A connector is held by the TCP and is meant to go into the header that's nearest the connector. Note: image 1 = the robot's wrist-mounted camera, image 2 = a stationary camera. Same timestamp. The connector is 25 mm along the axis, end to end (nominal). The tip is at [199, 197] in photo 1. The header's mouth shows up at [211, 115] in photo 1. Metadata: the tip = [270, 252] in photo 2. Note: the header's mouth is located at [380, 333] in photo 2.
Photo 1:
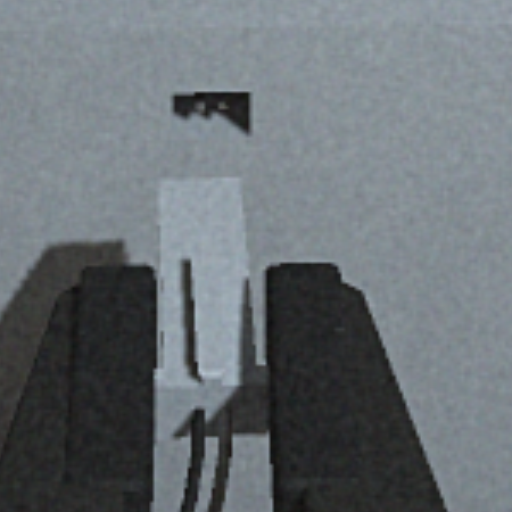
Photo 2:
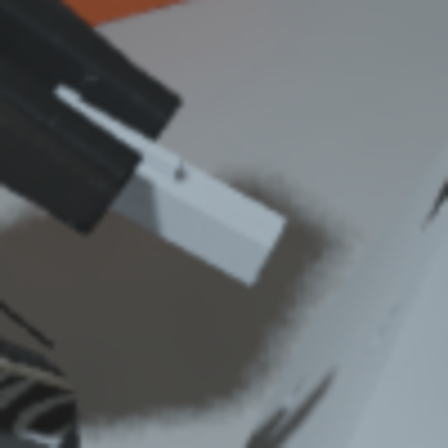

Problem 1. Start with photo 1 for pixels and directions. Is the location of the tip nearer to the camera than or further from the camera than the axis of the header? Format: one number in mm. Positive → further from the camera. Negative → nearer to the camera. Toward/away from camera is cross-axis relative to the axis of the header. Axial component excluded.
0.1

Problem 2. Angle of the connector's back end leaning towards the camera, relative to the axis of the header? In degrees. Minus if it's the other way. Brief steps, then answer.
If it were straight, the connector would be seen about 34° from end-on
It's seen about 38° from end-on
Its back end leans 38 - 34 = 4° further from the camera, so its tip points nearer to the camera
=> -4

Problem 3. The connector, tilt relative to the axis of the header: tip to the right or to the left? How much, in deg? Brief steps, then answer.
Tip at [199, 197]
20 mm back along its center line: [209, 361]
If it were straight, that would be at [201, 346]
The difference has a component of 7.5 px to the right
At about 12.99 px/mm, that's 7.5 / 12.99 = 0.6 mm
Its back end leans asin(0.6 / 20) = 2° that way, so its tip points to the left
=> left, 2°
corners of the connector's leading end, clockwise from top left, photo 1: [158, 177], [239, 175], [239, 217], [158, 219]
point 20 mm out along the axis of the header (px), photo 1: [215, 244]
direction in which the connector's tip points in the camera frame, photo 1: [-0.04, -0.44, 0.90]
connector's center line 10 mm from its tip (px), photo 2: [179, 202]
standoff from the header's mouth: 13.1 mm
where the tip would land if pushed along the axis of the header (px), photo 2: [382, 327]
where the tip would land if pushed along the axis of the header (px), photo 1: [197, 116]
